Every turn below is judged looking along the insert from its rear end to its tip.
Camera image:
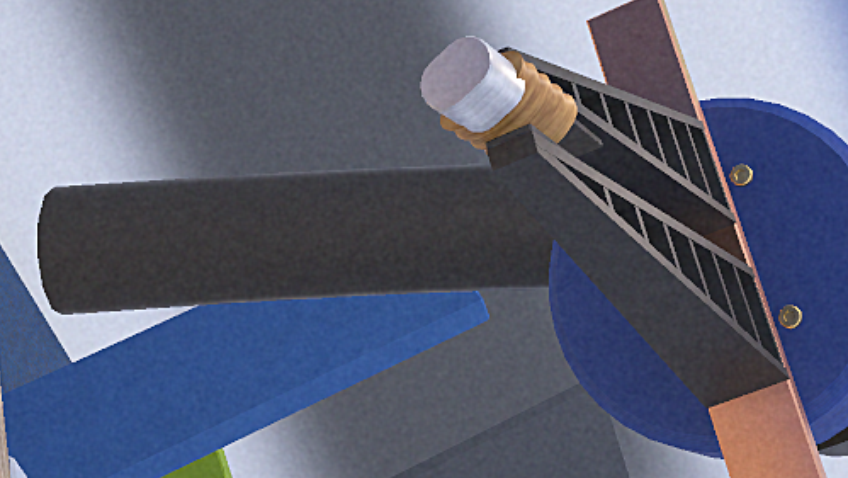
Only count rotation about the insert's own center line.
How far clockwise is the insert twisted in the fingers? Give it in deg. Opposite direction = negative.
+21
